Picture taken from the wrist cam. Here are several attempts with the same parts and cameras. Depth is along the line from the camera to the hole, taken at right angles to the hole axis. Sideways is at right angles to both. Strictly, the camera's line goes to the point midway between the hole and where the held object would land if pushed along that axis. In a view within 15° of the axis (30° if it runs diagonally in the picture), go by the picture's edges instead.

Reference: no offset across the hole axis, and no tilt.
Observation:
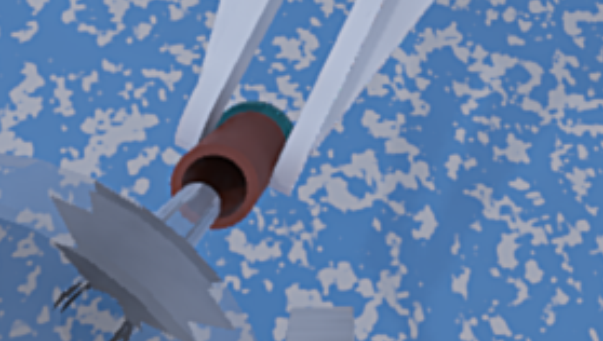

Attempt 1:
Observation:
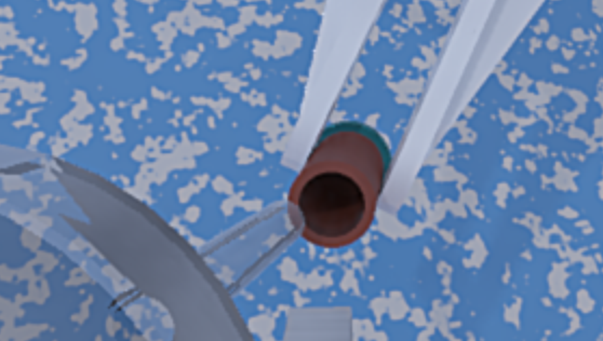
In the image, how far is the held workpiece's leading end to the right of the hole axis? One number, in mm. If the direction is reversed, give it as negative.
-6

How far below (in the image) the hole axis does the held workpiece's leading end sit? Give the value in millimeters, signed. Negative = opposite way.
0

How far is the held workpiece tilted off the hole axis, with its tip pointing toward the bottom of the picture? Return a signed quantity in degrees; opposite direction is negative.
0

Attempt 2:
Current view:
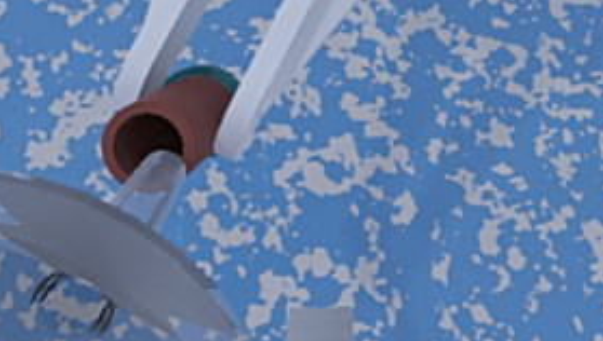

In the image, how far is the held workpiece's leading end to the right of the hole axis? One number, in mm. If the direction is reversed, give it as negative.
3

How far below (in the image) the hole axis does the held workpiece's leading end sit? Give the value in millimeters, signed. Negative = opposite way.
3

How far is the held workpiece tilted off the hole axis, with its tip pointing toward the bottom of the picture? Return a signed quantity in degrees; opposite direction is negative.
-4

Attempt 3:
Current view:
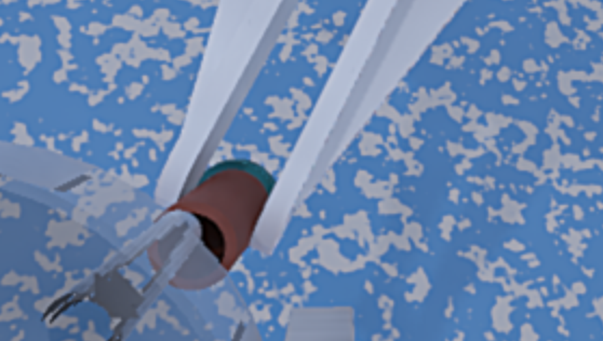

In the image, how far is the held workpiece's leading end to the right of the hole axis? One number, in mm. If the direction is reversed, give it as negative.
0

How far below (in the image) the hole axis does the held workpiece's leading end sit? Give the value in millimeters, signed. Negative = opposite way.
-4

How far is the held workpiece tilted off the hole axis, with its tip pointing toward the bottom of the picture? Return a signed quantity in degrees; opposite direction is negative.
0

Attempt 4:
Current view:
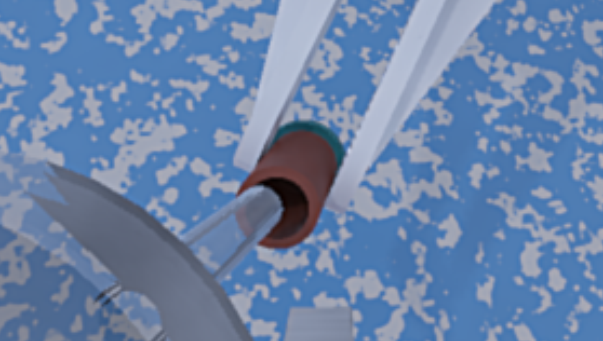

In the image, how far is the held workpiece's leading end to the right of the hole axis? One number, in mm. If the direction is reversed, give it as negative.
-2

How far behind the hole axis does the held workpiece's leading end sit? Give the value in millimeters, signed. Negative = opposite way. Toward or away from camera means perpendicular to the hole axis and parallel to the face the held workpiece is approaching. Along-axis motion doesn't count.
-3

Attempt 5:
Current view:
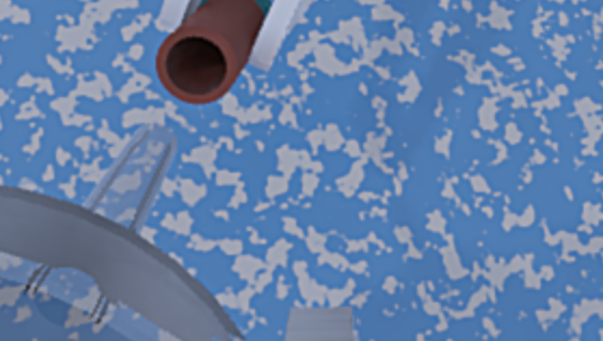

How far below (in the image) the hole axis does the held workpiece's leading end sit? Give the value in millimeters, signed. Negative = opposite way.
4

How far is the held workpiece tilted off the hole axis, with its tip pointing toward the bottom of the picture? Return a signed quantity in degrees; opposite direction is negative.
0

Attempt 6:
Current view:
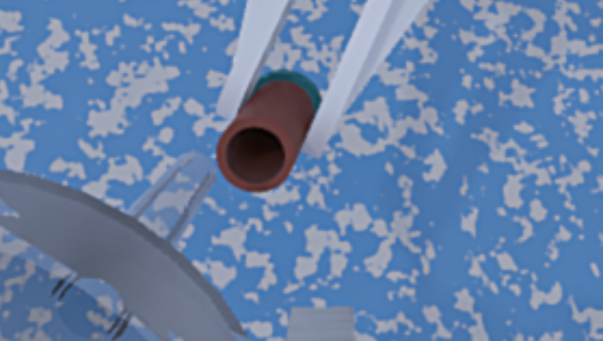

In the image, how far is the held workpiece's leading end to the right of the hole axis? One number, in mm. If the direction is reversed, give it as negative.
-4

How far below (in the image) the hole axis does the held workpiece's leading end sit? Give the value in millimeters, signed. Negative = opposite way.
-5

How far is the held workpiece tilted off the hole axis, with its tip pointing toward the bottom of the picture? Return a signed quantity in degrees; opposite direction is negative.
0

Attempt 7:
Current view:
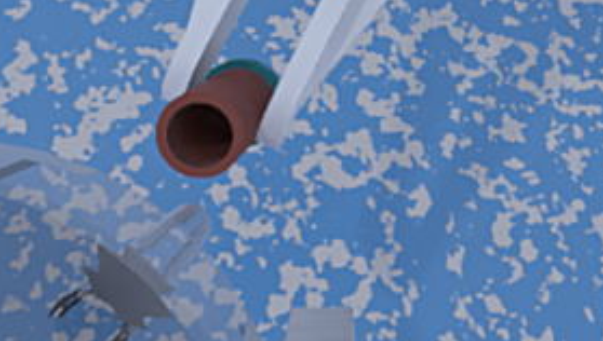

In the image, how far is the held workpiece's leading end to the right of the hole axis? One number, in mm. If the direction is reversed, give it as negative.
1

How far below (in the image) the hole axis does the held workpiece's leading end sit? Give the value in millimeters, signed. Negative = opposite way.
11

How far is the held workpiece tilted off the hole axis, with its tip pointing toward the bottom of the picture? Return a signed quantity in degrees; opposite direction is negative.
3
